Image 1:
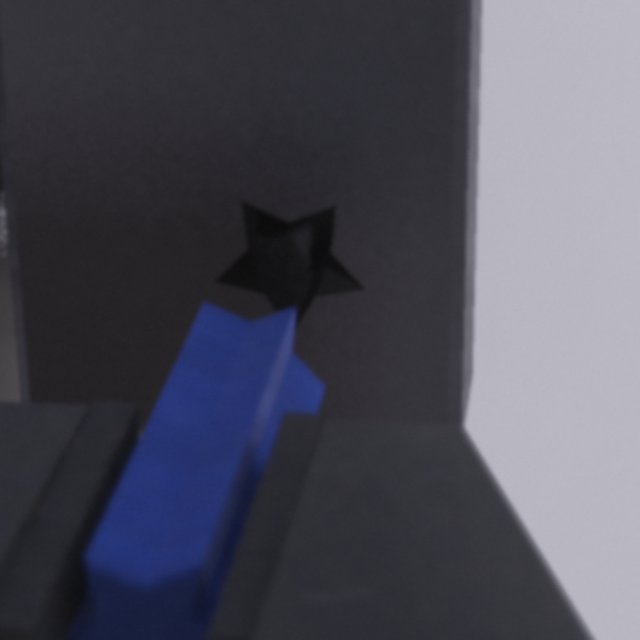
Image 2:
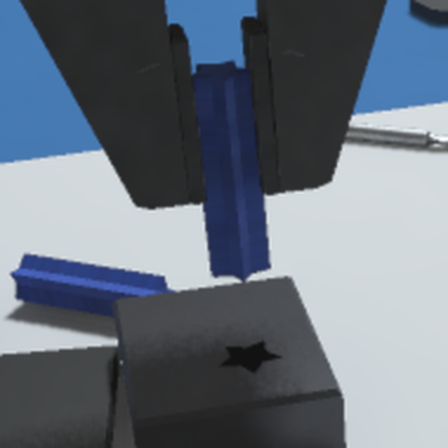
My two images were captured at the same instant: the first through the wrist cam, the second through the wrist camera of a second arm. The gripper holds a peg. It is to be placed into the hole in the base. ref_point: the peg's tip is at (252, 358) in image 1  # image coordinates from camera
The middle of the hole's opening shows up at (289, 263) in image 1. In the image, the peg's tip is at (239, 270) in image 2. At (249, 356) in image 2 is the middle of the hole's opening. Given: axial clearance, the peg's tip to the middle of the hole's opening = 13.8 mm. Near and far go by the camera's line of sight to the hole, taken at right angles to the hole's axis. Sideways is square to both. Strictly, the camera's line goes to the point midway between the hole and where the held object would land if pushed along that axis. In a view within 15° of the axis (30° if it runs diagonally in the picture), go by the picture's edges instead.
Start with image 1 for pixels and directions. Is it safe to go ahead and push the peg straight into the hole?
Yes. It's lined up and straight, so slide it straight in.

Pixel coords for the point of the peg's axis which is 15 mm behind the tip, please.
(202, 487)

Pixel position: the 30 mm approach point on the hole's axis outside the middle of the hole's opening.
(200, 499)

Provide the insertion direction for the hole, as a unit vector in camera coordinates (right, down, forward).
[0.02, -0.44, 0.90]

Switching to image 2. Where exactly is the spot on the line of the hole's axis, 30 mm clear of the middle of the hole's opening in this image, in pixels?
(229, 159)

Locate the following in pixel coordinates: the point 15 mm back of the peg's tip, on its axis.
(229, 167)

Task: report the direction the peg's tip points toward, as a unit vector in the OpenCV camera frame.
[0.02, 0.83, 0.55]

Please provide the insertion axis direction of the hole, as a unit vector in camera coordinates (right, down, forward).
[0.02, 0.83, 0.55]

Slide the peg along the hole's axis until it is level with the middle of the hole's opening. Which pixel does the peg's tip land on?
(248, 356)

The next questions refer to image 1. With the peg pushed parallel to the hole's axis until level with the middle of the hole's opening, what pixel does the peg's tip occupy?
(288, 263)
